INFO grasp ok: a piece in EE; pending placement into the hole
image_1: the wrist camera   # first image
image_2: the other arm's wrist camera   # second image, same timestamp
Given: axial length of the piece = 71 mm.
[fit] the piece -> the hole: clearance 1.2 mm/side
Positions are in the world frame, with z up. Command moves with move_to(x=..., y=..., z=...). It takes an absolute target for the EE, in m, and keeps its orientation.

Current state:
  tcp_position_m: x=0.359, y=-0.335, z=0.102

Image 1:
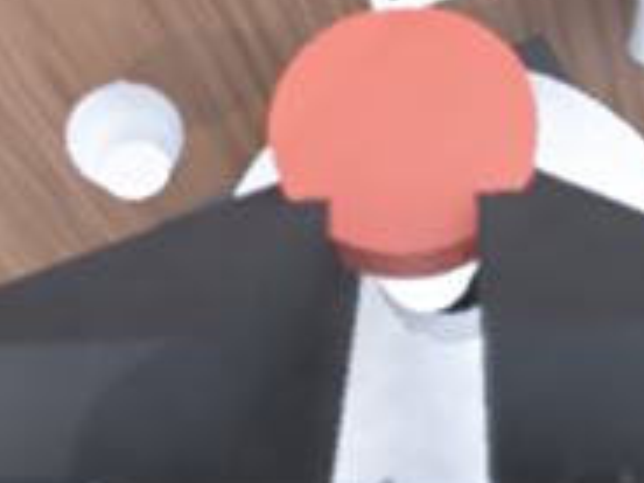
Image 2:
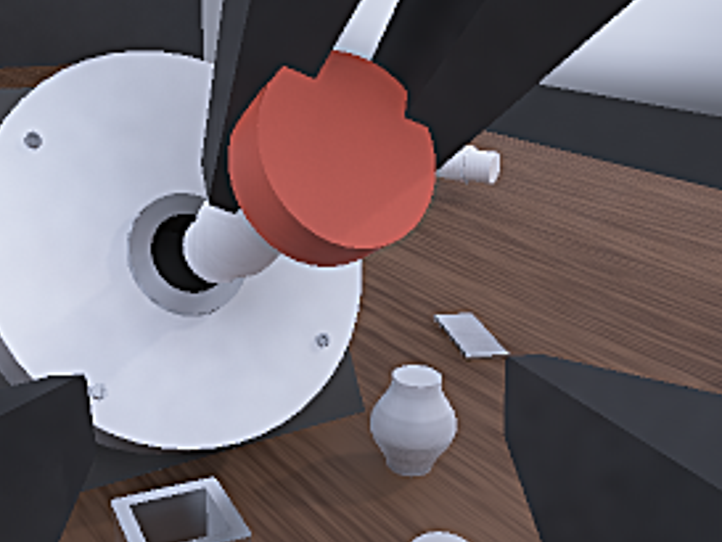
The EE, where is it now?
x=0.359, y=-0.335, z=0.102
